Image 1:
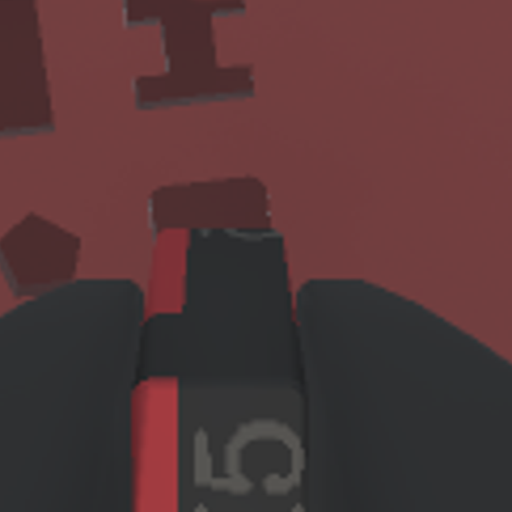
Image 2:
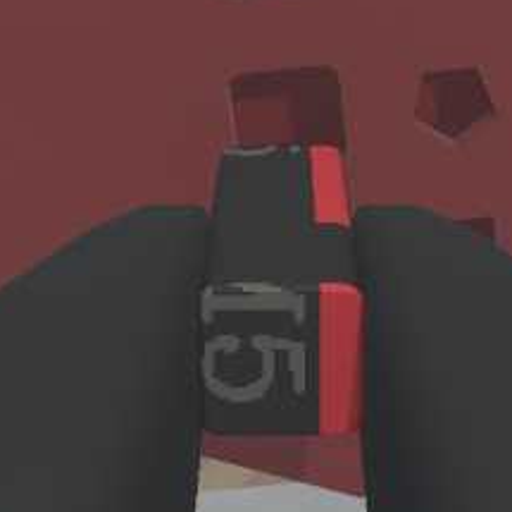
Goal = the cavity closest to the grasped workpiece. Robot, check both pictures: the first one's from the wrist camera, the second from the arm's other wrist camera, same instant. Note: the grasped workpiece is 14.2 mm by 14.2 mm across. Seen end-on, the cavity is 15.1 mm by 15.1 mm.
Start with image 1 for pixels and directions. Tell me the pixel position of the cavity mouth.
(212, 237)

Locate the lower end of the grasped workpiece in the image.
(220, 288)

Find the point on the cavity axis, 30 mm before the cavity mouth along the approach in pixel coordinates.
(214, 343)

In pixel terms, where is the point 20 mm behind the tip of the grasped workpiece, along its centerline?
(220, 374)

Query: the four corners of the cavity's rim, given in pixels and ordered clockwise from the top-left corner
(145, 188), (265, 174), (278, 286), (161, 300)

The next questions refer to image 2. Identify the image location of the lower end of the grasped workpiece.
(281, 202)

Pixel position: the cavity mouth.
(287, 123)

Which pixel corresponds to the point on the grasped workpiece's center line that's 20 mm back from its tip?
(281, 282)

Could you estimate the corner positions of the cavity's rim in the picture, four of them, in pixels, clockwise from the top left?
(225, 75), (337, 63), (349, 171), (239, 182)

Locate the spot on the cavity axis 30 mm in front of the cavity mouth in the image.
(286, 214)

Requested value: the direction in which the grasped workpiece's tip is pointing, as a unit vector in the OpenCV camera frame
[0.00, -0.19, 0.98]

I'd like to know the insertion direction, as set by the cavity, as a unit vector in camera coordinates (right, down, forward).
[0.01, -0.19, 0.98]

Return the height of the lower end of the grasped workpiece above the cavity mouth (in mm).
21.4

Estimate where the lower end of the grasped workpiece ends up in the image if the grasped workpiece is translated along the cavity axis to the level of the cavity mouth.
(282, 140)

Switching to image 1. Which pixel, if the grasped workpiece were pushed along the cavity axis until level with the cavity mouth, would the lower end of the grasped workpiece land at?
(218, 220)

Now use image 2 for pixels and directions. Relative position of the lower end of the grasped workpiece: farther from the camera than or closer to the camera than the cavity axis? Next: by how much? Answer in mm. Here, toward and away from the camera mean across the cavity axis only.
2.3 mm farther

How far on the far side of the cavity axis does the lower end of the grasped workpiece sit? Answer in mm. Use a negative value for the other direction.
+2.3

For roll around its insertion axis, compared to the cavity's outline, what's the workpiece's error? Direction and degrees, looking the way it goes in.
Clockwise 6.7°

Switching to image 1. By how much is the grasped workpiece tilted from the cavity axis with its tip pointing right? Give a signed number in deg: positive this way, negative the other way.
+0.6
